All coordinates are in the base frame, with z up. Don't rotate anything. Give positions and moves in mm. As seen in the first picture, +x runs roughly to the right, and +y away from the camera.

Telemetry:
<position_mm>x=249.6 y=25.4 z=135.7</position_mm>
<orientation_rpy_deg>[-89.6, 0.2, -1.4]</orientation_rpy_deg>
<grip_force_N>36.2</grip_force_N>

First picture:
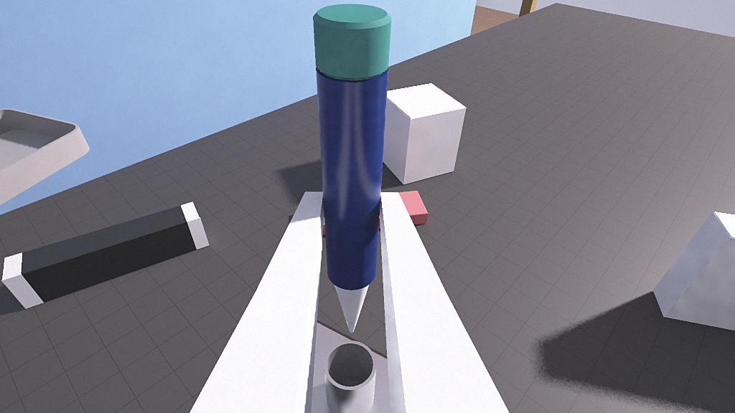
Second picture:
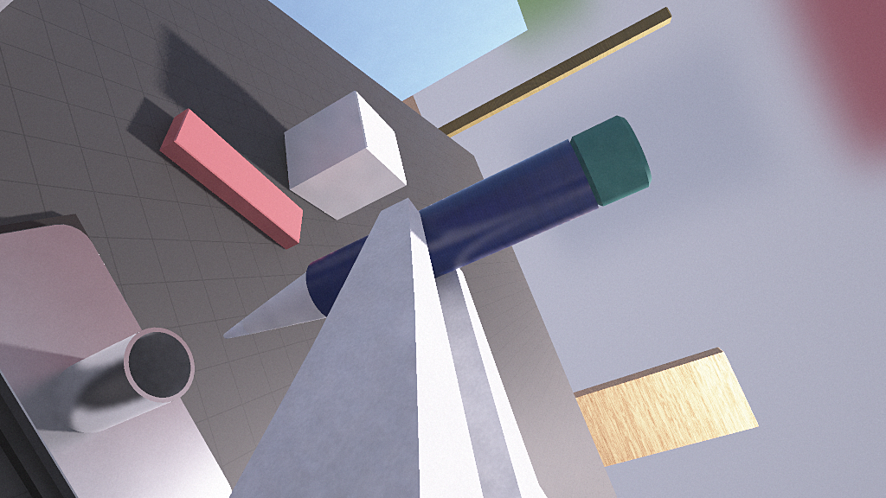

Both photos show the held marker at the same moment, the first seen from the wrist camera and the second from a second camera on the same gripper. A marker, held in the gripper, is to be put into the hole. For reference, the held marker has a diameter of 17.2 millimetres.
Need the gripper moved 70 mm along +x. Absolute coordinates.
x=319.6 y=25.4 z=135.7
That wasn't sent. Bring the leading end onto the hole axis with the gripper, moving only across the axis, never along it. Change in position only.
x=-0.6 y=-0.2 z=0.0
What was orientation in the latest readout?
[-89.6, 0.2, -1.4]
